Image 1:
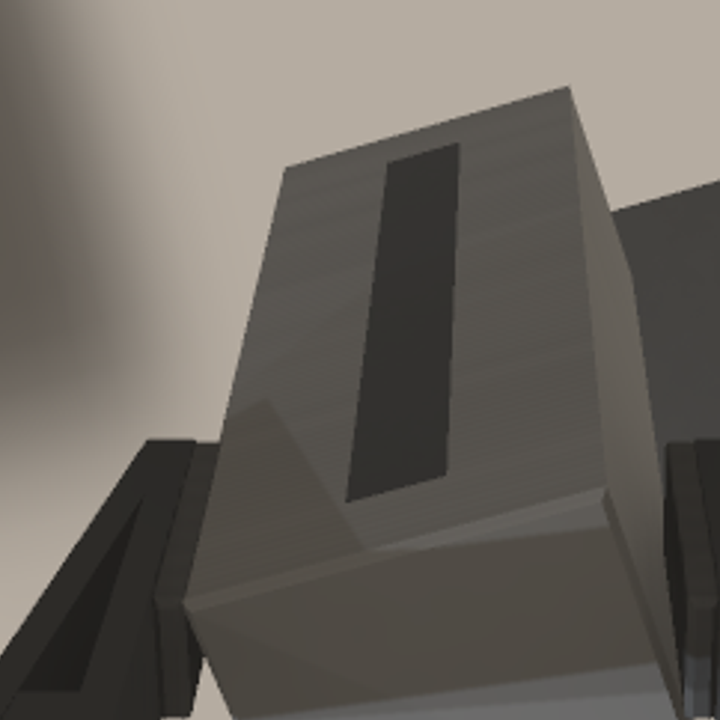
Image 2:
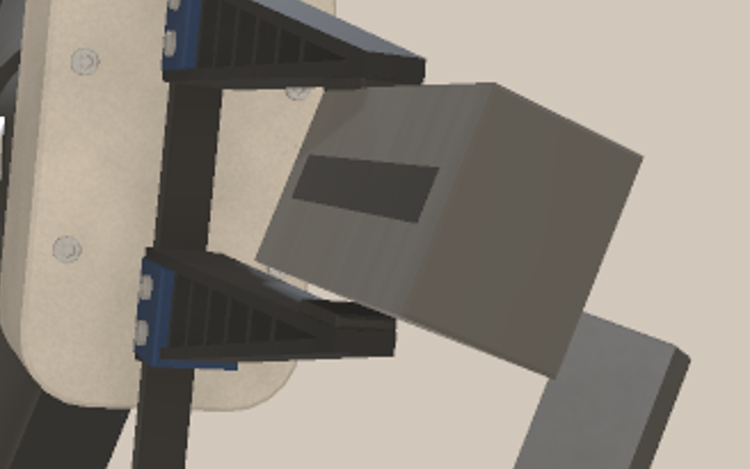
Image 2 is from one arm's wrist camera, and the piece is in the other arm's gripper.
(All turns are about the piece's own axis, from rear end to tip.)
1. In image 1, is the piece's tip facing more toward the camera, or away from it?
Away
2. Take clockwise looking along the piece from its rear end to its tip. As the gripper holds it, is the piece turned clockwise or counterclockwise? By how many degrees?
Counterclockwise, 17.4°
